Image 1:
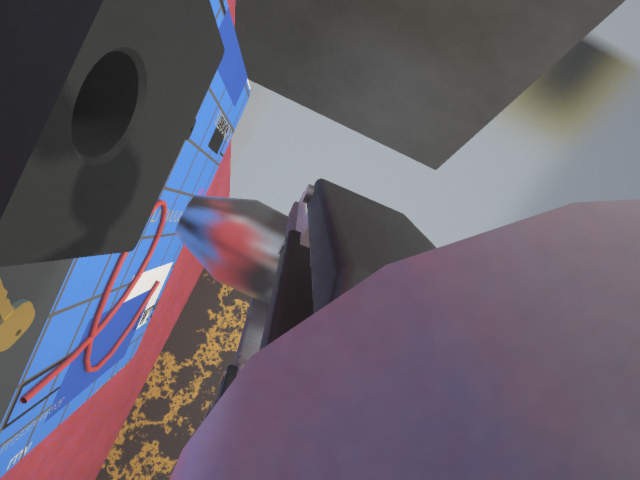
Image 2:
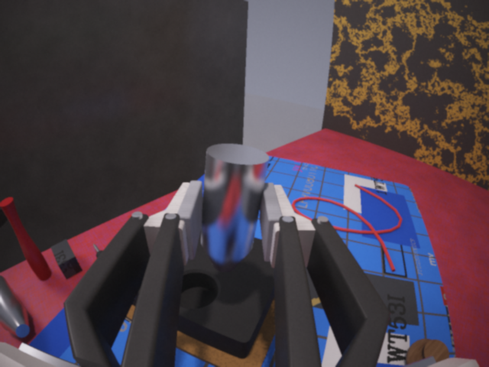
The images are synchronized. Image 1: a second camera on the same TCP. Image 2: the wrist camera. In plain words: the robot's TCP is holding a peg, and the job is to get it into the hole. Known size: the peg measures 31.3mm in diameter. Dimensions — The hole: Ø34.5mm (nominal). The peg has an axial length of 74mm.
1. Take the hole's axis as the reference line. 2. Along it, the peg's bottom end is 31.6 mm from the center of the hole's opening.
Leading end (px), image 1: x=185, y=214
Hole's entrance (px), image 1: x=113, y=109
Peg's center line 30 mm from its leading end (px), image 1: x=264, y=253
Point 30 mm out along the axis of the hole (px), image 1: x=203, y=150
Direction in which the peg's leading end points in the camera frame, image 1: [-0.87, -0.45, -0.22]
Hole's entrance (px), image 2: x=194, y=288
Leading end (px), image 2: x=224, y=264
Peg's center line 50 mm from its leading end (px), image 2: x=232, y=195
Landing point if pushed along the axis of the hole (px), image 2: x=224, y=292
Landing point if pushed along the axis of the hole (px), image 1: x=95, y=174

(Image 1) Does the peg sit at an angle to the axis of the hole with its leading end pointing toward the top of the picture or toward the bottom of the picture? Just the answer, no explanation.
Up

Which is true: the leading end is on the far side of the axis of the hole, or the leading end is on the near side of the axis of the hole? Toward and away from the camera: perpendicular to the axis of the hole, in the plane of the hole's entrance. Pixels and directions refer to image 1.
Far side

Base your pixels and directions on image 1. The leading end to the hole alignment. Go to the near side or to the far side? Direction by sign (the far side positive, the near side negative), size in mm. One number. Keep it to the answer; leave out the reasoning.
-6.0

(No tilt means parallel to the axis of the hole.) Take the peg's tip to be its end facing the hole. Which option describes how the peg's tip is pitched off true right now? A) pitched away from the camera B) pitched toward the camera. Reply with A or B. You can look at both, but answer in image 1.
B

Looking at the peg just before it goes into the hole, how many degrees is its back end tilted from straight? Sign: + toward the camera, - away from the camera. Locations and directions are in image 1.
-6.7°

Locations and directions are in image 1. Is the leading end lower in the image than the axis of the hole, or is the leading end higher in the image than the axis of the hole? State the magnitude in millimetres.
Lower, 21.7 mm

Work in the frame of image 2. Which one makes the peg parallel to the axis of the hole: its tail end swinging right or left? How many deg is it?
Left, 6.3°

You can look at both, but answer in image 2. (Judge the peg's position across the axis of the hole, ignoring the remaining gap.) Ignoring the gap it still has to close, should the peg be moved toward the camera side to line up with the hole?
No

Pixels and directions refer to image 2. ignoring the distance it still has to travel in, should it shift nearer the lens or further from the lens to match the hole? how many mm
further from the lens, 6.2 mm
